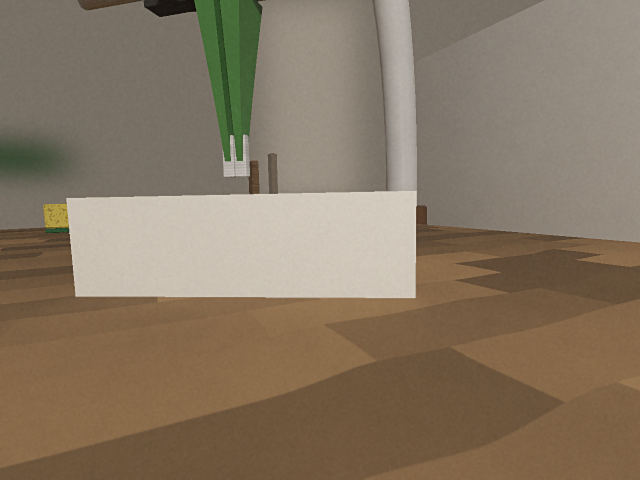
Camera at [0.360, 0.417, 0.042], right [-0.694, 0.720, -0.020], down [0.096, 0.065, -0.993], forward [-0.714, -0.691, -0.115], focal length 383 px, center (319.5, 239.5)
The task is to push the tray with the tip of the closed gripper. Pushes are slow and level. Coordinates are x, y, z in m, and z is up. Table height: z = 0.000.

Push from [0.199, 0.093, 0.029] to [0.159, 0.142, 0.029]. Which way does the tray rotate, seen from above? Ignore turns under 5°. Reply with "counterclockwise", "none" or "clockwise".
clockwise
